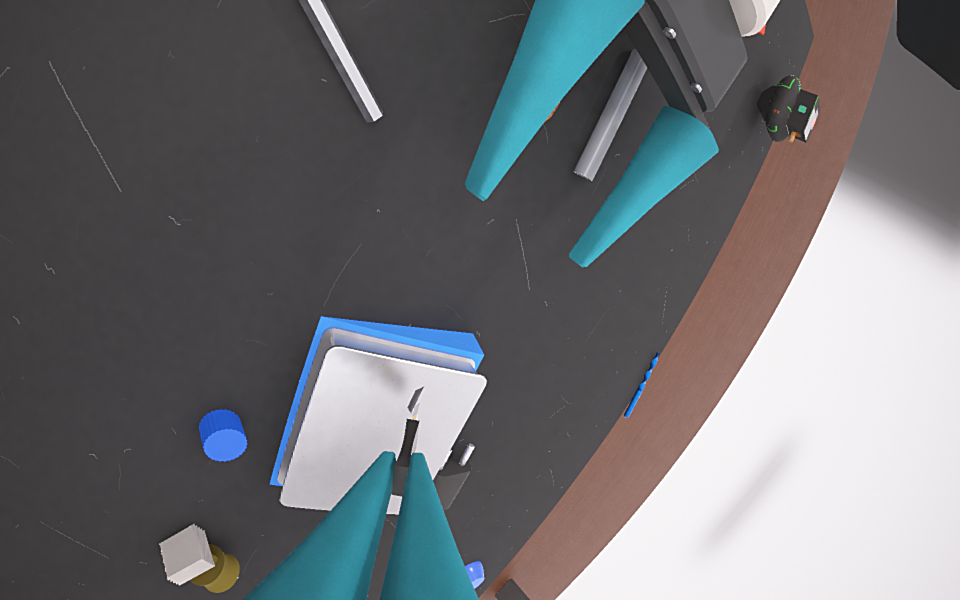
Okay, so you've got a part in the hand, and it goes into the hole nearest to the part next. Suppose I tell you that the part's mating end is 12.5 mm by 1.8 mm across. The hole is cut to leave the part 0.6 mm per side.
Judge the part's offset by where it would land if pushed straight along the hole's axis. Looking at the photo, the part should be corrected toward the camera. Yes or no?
No
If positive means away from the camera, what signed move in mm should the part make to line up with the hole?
+1 mm
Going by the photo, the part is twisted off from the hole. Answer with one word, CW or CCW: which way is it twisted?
CCW
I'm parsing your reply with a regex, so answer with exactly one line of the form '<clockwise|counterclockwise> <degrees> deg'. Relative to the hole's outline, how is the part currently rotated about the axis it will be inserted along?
counterclockwise 16 deg
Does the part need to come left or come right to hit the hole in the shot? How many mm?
Right, 2 mm
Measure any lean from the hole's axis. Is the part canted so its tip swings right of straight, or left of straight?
Right
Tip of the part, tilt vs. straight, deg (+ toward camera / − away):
-17°
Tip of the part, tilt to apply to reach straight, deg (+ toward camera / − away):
17°
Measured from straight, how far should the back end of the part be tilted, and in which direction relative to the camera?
17°, away from the camera
